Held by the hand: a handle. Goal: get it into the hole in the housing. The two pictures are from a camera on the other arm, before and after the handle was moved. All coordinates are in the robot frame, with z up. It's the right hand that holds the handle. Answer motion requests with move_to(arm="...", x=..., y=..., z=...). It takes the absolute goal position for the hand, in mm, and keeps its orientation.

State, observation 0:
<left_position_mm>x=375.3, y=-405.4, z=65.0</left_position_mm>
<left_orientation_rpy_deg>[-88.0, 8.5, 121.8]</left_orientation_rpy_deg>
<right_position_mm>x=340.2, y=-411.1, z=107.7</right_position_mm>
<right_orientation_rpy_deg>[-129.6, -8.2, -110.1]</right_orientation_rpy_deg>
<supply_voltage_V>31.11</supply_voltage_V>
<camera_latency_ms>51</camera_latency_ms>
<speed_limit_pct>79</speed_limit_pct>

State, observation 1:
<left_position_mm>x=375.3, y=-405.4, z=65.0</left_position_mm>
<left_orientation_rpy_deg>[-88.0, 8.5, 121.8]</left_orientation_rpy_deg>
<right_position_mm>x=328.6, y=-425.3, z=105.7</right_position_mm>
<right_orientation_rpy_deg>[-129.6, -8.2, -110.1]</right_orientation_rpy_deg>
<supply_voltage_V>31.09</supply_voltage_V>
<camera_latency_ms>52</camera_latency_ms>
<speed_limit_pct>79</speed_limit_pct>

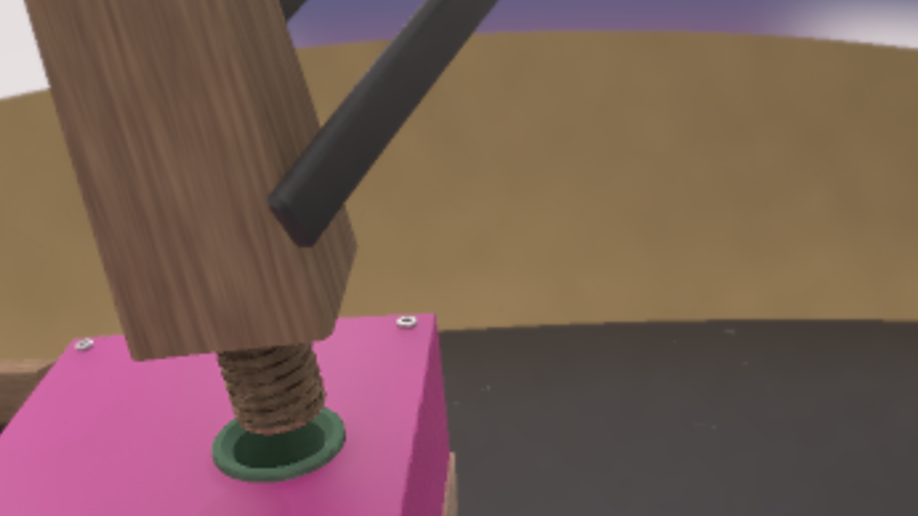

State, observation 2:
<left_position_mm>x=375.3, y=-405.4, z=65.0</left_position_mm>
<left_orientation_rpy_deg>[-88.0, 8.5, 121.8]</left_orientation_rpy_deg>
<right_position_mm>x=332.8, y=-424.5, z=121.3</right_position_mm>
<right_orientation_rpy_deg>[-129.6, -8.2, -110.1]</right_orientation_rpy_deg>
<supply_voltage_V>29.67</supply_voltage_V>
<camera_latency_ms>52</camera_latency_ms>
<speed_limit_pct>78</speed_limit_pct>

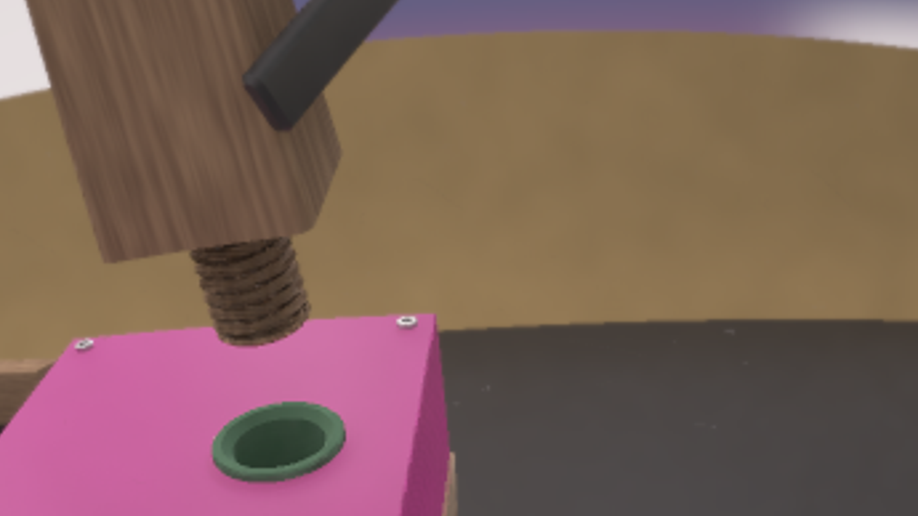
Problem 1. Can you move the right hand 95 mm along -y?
move_to(arm="right", x=332.8, y=-519.5, z=121.3)
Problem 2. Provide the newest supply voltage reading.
29.67 V
